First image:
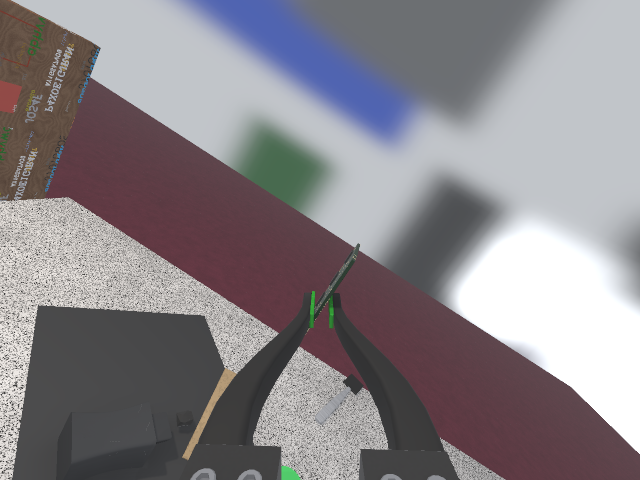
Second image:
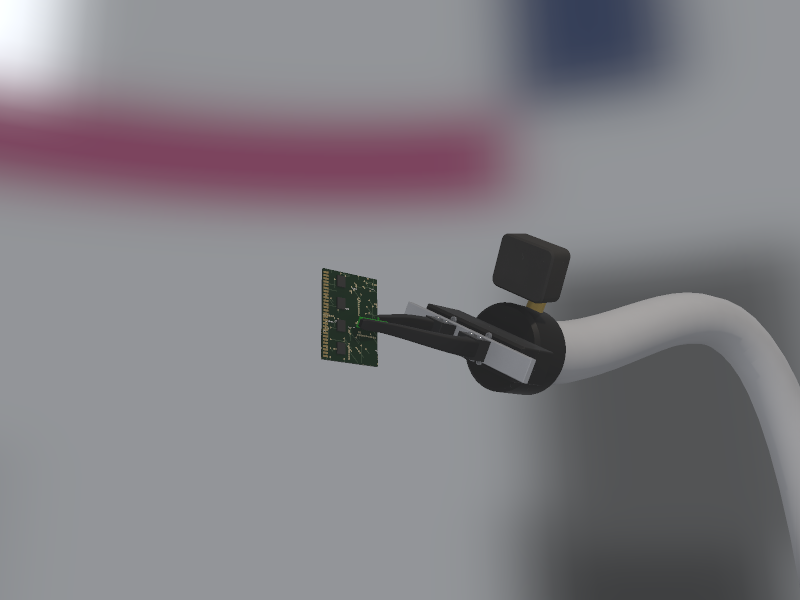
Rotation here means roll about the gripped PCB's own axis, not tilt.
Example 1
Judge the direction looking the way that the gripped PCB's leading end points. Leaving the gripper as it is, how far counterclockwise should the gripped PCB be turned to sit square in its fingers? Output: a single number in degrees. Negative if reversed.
+30

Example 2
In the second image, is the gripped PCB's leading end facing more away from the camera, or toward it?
toward
